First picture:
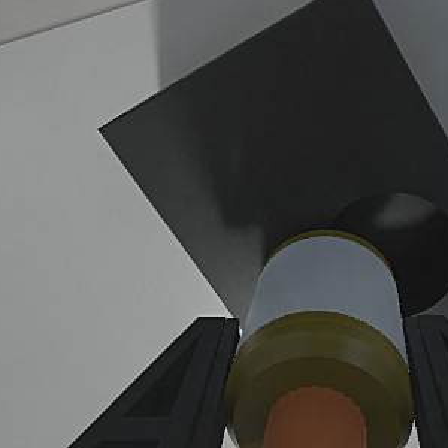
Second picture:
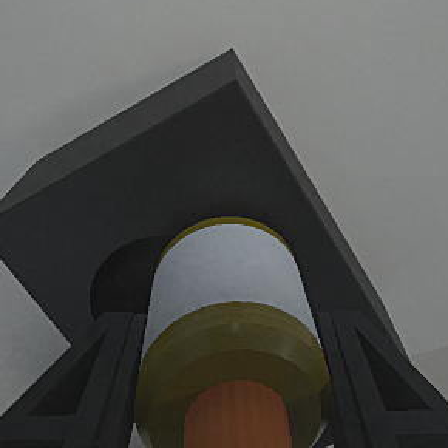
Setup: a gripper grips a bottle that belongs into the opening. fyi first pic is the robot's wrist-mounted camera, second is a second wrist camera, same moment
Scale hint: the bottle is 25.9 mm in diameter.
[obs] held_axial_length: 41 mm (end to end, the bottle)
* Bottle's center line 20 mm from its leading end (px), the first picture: (321, 370)
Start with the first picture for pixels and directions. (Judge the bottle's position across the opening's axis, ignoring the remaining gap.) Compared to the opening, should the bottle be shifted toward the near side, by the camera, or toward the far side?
Toward the near side, 5 mm.
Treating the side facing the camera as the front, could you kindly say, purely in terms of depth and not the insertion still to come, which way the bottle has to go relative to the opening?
Toward the front
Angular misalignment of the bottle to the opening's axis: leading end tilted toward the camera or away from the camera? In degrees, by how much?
0°
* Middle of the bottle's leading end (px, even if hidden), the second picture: (226, 274)
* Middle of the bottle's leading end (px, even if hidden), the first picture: (327, 285)
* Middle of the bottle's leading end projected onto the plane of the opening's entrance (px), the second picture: (226, 272)
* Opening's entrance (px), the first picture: (390, 258)
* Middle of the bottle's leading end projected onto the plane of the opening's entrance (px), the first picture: (328, 283)
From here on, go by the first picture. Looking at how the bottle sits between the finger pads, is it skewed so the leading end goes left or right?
Right
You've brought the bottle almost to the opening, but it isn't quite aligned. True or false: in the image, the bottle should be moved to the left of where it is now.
False
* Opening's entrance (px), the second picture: (163, 300)
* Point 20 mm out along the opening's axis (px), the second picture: (146, 394)
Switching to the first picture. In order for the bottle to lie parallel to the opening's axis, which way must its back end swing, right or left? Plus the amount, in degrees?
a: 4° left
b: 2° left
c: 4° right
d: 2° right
d
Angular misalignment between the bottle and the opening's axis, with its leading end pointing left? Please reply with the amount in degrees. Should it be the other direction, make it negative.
-2
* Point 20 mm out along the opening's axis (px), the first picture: (405, 336)
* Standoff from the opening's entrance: 1 mm
